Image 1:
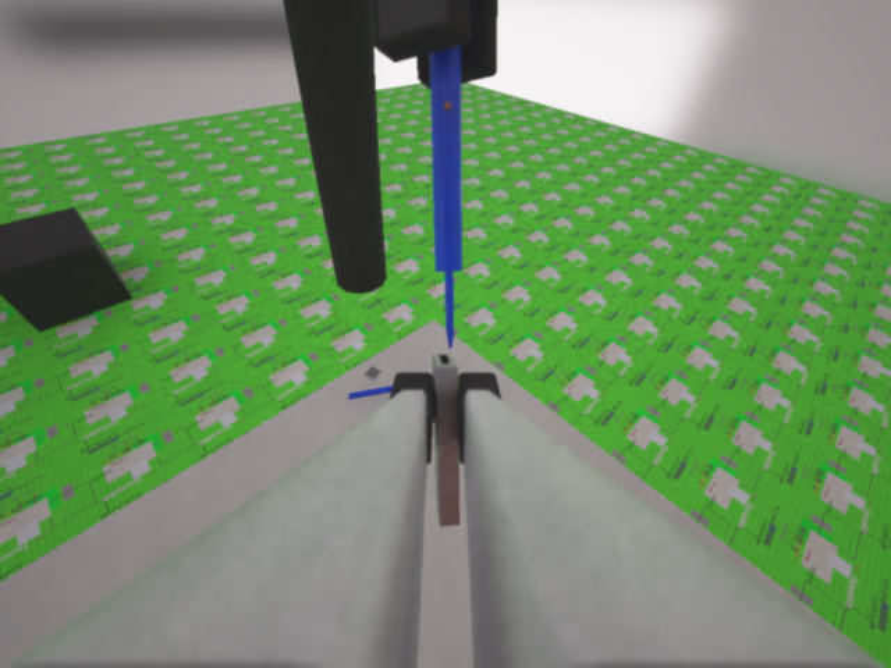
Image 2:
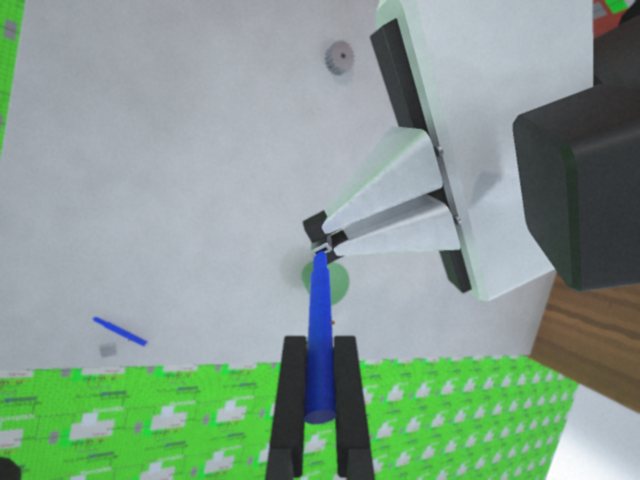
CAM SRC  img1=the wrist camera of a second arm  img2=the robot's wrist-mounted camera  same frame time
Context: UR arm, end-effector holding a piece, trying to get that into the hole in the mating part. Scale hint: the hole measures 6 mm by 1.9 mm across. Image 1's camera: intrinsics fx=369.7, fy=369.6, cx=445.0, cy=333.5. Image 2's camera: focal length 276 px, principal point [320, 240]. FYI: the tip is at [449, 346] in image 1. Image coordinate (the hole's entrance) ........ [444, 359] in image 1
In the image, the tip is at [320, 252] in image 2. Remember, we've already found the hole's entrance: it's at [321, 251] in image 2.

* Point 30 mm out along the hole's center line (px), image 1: [441, 206]
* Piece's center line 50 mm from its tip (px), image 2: [320, 347]
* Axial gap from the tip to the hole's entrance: 2.6 mm
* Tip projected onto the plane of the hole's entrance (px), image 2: [320, 249]
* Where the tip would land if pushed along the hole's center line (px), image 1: [450, 359]
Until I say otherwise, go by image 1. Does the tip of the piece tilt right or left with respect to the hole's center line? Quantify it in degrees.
0°
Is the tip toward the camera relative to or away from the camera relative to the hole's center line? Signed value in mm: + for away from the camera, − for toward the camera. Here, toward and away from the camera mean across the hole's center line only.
0.0
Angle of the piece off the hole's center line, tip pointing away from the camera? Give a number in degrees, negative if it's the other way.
0
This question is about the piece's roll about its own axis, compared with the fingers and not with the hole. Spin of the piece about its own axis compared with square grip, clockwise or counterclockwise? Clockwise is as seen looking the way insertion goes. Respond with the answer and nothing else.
Counterclockwise
